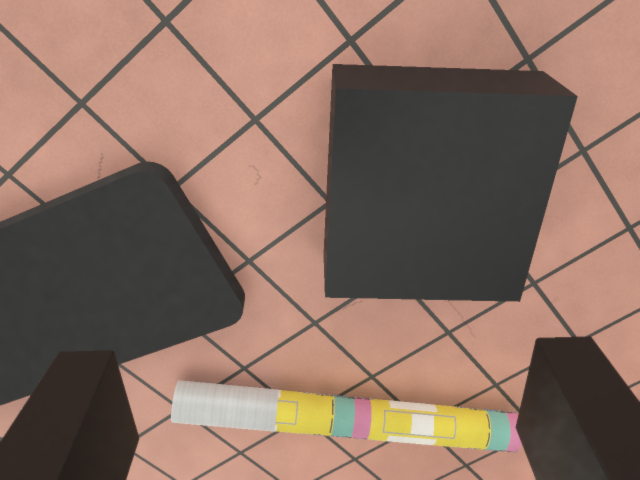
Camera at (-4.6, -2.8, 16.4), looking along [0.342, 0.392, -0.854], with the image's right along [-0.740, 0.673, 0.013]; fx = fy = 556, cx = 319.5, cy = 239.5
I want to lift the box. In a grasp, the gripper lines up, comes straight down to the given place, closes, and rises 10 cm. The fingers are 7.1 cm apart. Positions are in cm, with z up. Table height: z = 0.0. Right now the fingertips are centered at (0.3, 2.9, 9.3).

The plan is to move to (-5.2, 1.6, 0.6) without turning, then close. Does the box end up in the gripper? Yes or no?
No

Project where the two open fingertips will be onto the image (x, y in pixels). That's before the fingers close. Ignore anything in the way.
(307, 27) and (570, 19)
